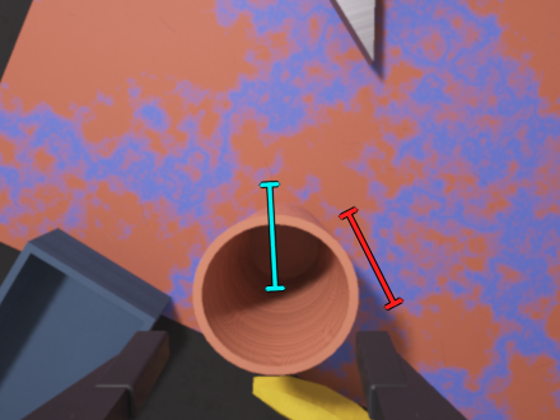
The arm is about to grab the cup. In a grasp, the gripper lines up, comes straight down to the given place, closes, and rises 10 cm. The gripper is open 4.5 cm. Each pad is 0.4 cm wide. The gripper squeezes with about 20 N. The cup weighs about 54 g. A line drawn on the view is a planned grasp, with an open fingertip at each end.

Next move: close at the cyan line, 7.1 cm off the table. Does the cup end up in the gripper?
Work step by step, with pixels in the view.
Open fingertips: (269, 184) and (275, 288)
Way in: clear.
The fingers overlap it by 2.6 cm from their tips.
Width at the pads: 0.3 cm
Once gripped, the pads press on it head-on.
Weight: about 54 g
Center of mass: (280, 264), 2.8 cm horizontally from the middle of where it's gripped
The pads can hold that.
Answer: Yes.
